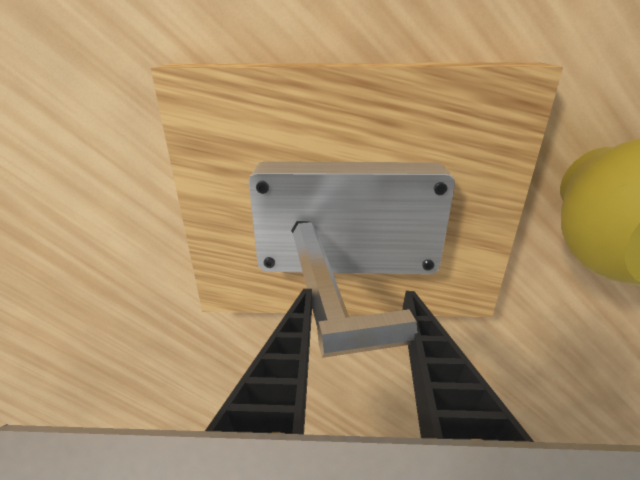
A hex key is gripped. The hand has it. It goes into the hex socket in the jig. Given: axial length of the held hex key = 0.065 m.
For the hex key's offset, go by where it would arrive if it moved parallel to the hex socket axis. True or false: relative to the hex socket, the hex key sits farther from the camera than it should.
False
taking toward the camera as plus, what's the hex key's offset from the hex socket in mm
+1 mm
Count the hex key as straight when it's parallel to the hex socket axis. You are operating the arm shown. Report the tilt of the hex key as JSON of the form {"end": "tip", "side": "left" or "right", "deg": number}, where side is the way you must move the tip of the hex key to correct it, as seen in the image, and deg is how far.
{"end": "tip", "side": "right", "deg": 13}
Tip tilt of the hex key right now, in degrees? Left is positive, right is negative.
+13°
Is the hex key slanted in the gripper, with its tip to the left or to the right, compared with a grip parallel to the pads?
left
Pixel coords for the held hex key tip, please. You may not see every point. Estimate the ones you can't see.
(304, 231)
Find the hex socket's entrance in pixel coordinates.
(303, 230)
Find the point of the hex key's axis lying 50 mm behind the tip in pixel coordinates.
(330, 313)
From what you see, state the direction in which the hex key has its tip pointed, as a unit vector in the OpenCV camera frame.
[-0.19, -0.51, 0.84]
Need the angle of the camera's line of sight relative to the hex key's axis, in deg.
30 degrees
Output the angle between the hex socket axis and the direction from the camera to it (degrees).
28 degrees
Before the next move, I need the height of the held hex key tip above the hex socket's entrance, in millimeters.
3 mm
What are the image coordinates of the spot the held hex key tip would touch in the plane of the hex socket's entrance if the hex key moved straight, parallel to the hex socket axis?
(305, 228)
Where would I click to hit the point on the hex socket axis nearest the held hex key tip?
(303, 234)
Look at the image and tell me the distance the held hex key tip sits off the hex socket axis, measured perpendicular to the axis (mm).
1 mm
